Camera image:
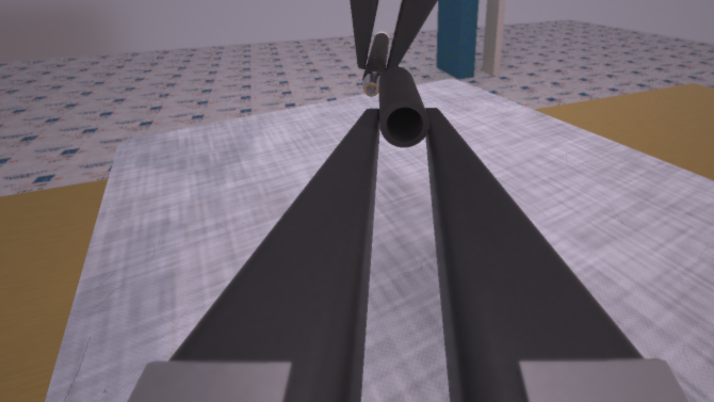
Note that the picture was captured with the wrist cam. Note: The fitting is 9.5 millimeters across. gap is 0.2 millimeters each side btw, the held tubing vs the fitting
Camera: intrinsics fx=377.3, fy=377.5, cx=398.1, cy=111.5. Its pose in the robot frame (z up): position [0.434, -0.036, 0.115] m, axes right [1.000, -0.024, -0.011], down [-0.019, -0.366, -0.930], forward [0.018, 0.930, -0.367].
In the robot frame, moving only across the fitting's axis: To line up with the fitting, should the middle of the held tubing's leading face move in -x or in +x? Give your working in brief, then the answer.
Move right ≈ -10.1 mm, along [0.99, -0.02, -0.15]
Move away from the camera ≈ 15.0 mm, along [-0.15, 0.04, -0.99]
x: -10.1 × 0.99 + 15.0 × -0.15 = -12.2 mm
Final answer: -x
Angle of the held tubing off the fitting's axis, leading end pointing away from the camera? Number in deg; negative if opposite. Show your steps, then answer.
Leading end at (396, 83)
30 mm back along its center line: (401, 107)
If it were straight, that would be at (395, 115)
The difference has a component of 8.7 px towards the camera
At about 2.98 px/mm, that's 8.7 / 2.98 = 2.9 mm
Its back end leans asin(2.9 / 30) = 6° that way, so its leading end points away from the camera
Final answer: +6
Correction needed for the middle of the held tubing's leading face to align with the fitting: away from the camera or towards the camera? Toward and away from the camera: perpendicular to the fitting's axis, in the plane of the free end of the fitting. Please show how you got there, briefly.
Leading end at (396, 83), fitting at (371, 89)
Gap along the axis ≈ 30.5 mm
Pushed straight on, it lands at (396, 61)
Its miss has a component of 30.7 px towards the camera
Scale that way ≈ 2.05 px/mm
Offset = 30.7 / 2.05 = 15.0 mm
Final answer: away
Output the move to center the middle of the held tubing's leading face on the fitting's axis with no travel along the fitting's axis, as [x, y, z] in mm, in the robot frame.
[-12.2, 0.8, -13.3]
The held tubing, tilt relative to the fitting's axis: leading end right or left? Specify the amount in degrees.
left, 3°
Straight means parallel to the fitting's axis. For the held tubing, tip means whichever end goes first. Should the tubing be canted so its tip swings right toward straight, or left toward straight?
Right
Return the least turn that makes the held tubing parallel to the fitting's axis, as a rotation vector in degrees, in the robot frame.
[5, 0, -4]
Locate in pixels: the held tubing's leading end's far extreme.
(393, 100)
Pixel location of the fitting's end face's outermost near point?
(372, 82)
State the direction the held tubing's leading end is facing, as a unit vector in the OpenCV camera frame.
[-0.06, -0.31, 0.95]
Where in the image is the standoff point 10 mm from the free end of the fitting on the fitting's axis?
(369, 97)
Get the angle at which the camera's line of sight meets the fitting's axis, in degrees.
20°
